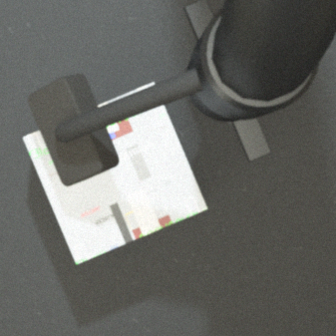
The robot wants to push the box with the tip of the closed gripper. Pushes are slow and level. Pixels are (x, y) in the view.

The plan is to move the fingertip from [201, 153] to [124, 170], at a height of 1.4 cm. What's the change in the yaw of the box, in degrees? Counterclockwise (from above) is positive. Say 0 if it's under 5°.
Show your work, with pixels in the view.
In the view, it goes mostly left.
The center of mass is at [115, 172].
The push's line passes through the center of mass.
Pushing left, through the center of mass, slides it with almost no turn.
Answer: 0
